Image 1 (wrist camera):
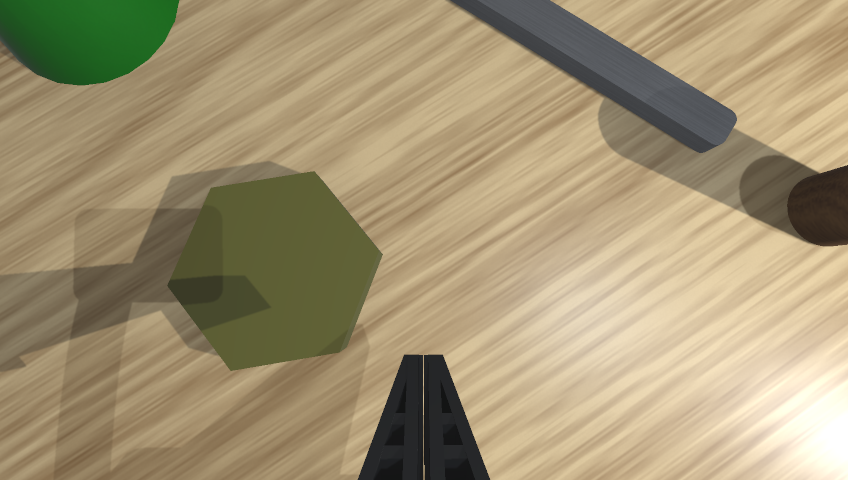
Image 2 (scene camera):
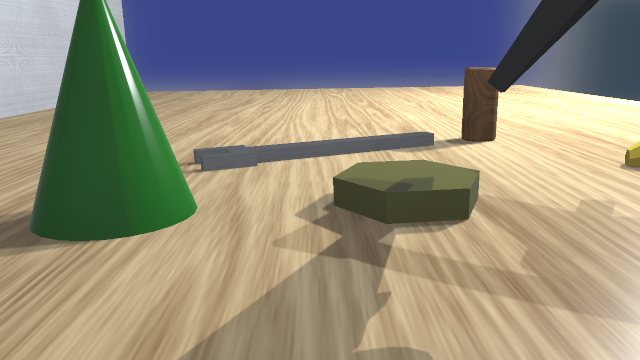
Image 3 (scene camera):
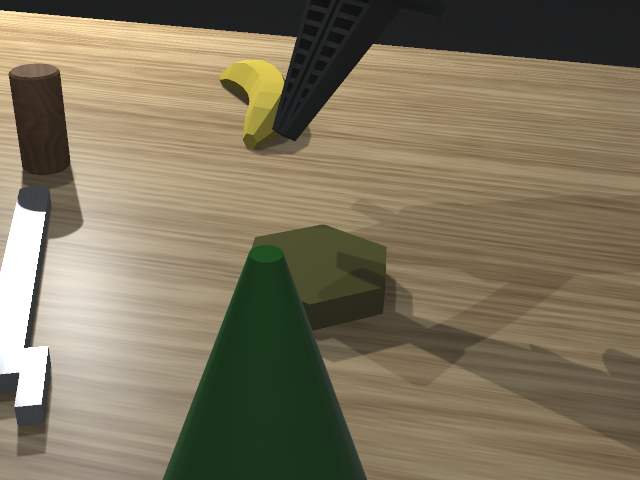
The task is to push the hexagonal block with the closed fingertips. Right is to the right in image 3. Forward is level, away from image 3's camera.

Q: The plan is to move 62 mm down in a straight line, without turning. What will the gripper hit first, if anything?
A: The table
